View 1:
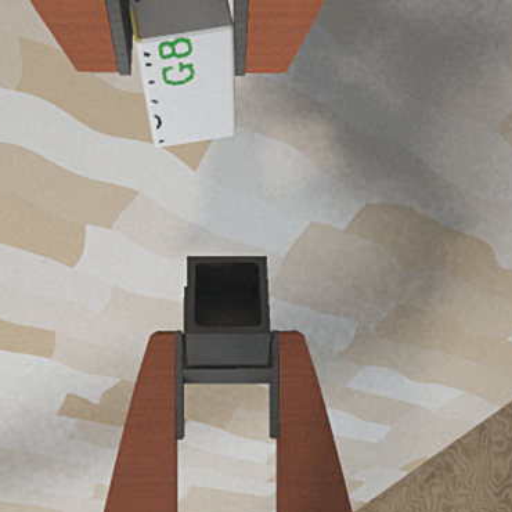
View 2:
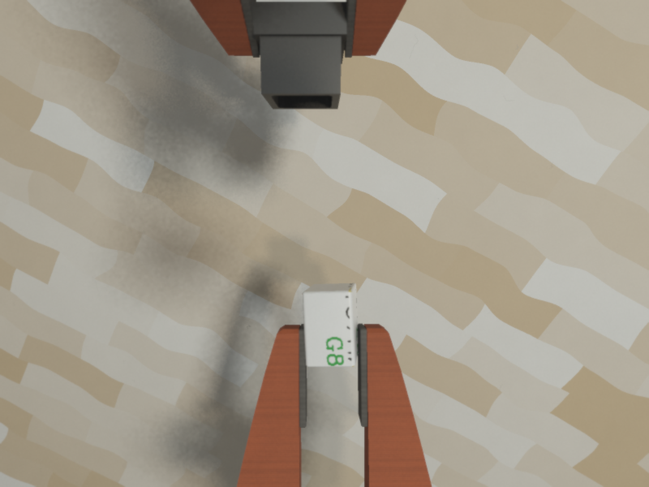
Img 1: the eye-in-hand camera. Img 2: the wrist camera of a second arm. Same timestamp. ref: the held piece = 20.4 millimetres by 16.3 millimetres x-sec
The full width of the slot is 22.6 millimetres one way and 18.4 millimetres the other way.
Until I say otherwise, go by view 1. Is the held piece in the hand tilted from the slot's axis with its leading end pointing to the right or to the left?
right

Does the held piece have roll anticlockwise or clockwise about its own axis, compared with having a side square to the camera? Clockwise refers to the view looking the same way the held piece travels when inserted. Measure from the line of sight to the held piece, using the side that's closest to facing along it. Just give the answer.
anticlockwise

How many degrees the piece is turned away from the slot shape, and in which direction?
8° counterclockwise

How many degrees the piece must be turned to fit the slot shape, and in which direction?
8° clockwise

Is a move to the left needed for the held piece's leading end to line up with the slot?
no

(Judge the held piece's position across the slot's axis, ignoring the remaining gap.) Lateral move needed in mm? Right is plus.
9.0 mm

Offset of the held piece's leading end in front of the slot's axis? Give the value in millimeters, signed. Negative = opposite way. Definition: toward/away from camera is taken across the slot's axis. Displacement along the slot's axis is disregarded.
0.4

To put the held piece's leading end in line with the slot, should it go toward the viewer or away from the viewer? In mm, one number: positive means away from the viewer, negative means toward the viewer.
0.4

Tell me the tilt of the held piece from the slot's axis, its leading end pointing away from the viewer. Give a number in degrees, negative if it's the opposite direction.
8

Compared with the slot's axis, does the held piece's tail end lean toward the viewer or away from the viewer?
toward

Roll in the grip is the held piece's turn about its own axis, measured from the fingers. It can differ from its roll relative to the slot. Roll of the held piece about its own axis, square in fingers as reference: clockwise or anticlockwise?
anticlockwise

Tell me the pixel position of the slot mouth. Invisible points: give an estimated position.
(227, 293)

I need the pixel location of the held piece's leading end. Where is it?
(188, 102)

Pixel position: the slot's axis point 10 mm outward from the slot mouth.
(228, 270)

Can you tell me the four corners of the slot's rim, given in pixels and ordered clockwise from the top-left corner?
(194, 262), (259, 262), (262, 326), (194, 327)

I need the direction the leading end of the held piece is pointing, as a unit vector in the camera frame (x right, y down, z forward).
[0.04, 0.34, 0.94]

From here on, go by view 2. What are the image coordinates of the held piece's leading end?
(330, 287)

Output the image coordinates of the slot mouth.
(303, 102)

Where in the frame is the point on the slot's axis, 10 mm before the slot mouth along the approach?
(303, 134)

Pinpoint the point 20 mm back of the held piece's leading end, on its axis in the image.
(333, 344)

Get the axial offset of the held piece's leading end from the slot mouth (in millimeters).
61.6 mm

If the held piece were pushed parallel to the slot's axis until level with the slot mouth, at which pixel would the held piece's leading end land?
(331, 102)

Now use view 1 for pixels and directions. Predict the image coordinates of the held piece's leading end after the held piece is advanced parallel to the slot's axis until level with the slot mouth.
(195, 294)

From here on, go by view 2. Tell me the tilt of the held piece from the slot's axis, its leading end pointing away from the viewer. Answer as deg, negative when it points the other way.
8

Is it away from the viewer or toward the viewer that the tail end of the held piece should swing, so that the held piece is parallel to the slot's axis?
away
